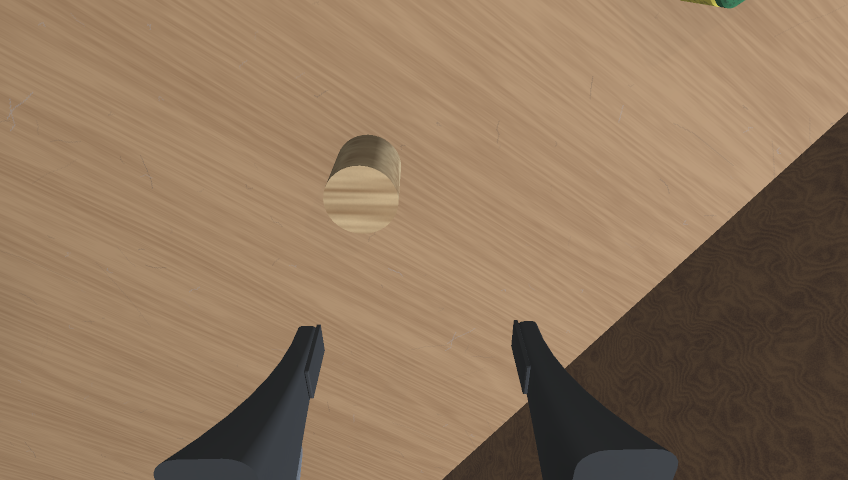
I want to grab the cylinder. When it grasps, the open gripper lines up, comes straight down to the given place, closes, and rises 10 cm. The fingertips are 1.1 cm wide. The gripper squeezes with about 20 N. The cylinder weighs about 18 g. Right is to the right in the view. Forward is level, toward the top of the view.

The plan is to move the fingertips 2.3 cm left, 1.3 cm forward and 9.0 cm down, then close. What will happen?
It's held firmly, and lifts cleanly.

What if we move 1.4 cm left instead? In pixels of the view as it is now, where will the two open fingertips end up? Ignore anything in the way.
[279, 337] and [468, 333]

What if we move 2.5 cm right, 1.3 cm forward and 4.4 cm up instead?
[396, 424] and [662, 418]

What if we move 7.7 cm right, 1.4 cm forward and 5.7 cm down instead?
[533, 213] and [681, 210]

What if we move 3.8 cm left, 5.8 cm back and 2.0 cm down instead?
[253, 412] and [399, 409]

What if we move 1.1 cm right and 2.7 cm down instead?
[365, 287] and [529, 283]

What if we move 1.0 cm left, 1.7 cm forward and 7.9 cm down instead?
[325, 187] and [461, 184]
